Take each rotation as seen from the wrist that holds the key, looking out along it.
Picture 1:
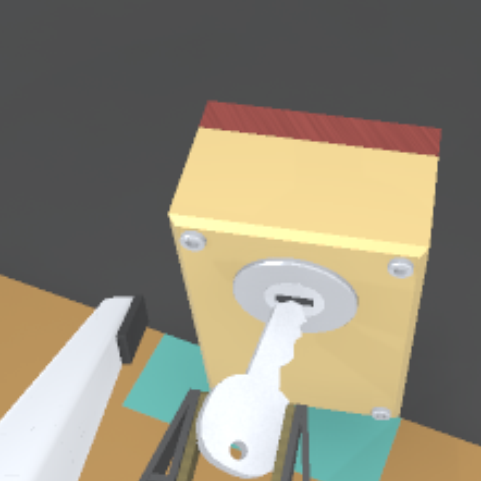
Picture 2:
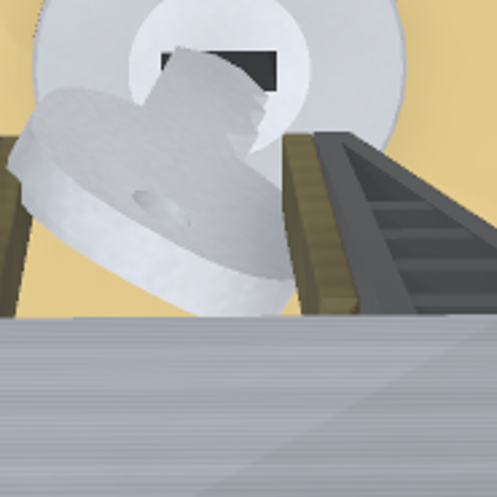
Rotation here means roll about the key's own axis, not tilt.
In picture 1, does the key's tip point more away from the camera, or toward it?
Away
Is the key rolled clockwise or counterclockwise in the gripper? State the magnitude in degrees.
Clockwise, 28°
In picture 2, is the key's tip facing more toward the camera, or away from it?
Away
